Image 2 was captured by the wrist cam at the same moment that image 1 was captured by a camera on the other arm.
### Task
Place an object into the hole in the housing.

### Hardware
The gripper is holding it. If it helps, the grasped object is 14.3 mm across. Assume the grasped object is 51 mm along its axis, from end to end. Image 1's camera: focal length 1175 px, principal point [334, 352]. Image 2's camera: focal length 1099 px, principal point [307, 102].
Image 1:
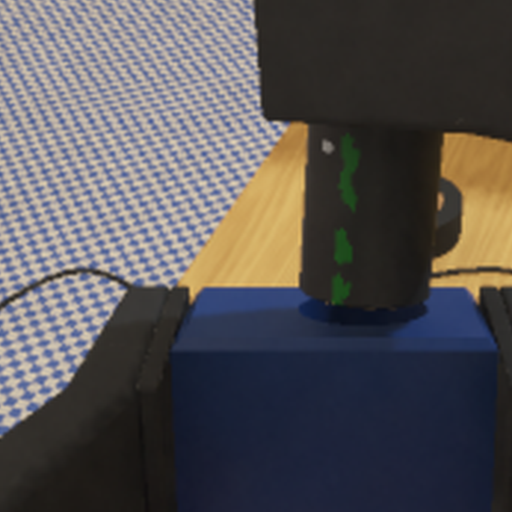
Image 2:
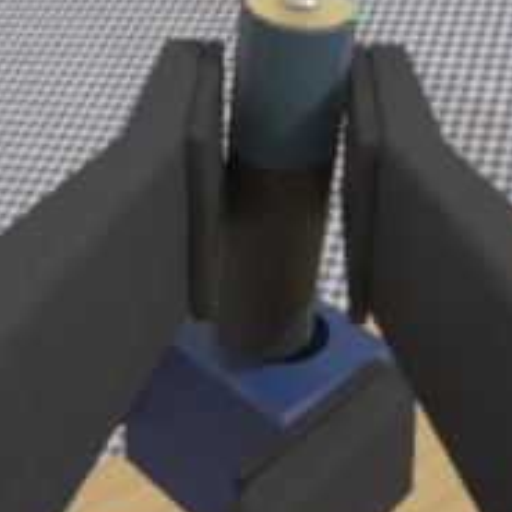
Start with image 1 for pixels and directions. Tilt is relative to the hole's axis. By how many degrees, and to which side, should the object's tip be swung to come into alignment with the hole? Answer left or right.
4 degrees, right
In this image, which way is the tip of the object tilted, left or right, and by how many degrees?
Left, 4 degrees
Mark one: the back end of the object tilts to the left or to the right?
right
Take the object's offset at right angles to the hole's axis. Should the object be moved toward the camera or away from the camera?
away from the camera
